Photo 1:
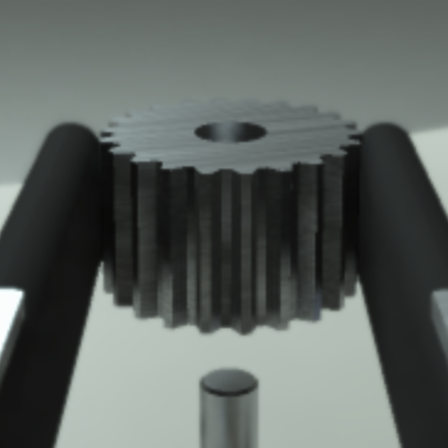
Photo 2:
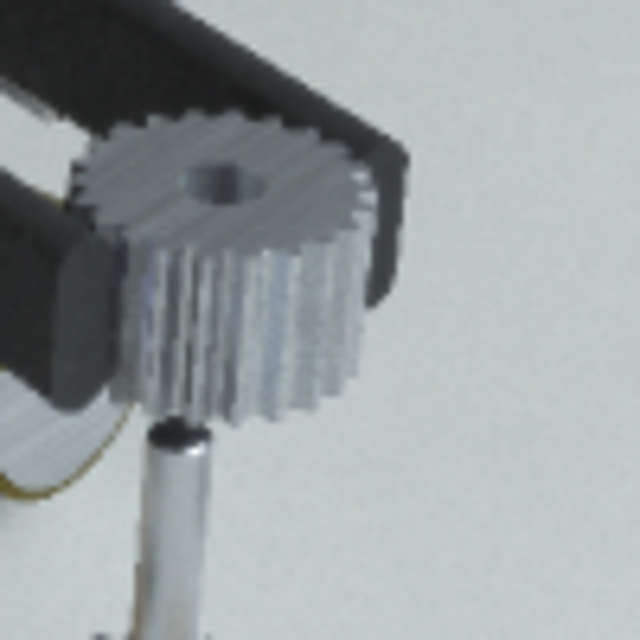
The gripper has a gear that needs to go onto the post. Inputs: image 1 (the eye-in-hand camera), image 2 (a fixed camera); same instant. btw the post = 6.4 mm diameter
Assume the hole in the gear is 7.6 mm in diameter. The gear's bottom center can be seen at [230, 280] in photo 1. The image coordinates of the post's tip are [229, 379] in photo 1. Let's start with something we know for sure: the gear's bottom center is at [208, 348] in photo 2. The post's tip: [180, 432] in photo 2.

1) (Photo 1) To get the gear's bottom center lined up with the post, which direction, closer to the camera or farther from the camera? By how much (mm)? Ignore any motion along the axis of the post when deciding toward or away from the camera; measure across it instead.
Closer, 3.1 mm
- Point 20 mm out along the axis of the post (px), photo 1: [229, 211]
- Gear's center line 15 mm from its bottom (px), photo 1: [230, 150]
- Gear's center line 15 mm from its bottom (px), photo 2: [219, 203]
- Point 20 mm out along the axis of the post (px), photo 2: [195, 244]
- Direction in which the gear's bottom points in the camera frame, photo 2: [0.01, 0.84, 0.54]
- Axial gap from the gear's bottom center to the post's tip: 10.8 mm
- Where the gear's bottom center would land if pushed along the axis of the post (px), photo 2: [199, 448]
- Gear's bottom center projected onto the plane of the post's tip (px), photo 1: [230, 366]

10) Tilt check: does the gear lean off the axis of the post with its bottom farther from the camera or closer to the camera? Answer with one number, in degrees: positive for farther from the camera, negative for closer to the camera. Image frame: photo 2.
0.0
